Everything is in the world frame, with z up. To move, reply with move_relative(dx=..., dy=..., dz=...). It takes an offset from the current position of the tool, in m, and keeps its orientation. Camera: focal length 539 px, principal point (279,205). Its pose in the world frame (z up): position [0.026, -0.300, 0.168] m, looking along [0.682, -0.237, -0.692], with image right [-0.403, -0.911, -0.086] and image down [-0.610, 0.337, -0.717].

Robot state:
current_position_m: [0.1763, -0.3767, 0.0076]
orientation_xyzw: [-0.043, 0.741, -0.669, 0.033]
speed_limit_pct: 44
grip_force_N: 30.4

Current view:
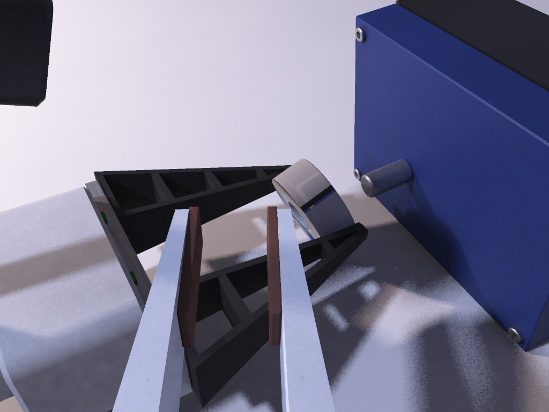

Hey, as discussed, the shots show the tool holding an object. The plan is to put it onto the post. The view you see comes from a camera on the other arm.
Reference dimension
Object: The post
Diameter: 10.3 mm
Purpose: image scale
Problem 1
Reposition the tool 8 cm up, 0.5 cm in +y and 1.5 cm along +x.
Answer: move_relative(dx=0.0150, dy=0.0050, dz=0.0800)
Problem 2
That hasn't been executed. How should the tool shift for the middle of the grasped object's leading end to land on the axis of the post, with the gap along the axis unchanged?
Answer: move_relative(dx=-0.0068, dy=-0.0003, dz=0.0032)
